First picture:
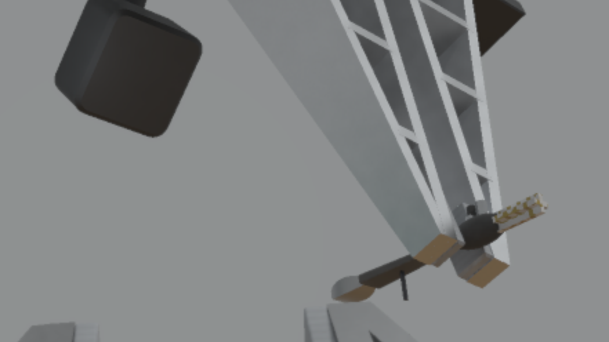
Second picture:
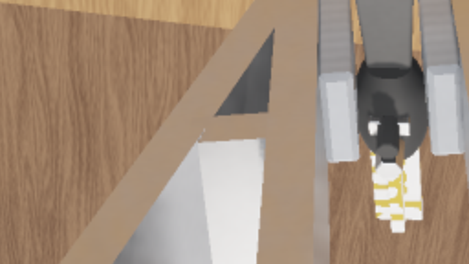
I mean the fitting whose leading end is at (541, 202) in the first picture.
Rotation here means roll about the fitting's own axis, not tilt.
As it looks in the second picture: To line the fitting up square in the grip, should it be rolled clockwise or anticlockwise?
Anticlockwise
